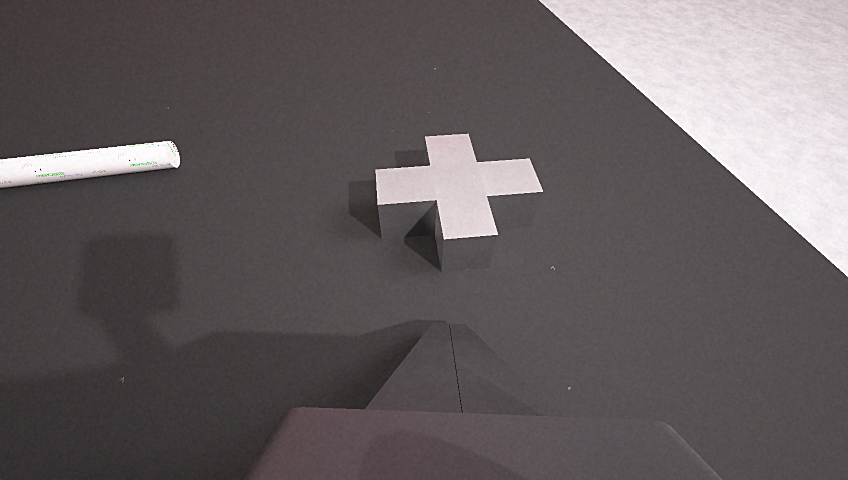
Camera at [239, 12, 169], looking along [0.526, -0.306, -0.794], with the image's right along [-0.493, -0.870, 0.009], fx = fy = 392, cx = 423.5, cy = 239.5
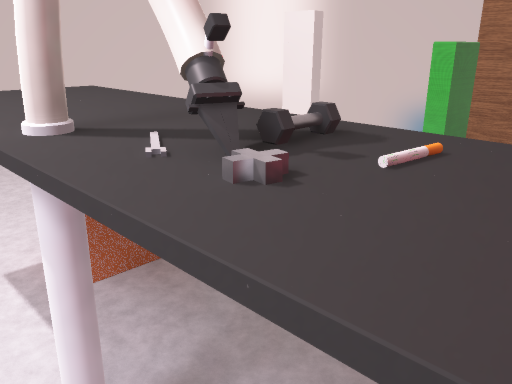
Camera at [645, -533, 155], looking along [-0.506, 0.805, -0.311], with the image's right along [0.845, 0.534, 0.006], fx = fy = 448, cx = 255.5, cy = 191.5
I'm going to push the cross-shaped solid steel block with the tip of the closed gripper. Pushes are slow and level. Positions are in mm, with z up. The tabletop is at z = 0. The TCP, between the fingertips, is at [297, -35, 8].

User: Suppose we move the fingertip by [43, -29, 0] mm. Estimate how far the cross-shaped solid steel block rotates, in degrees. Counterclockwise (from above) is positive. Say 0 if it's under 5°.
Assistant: 0

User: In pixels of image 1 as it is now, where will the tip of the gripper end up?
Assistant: [452, 238]

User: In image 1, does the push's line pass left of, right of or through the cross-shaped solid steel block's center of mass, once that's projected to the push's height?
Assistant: Through it

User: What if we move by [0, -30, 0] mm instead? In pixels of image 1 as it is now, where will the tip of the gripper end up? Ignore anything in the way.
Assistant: [504, 301]

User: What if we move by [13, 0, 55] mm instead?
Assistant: [439, 233]
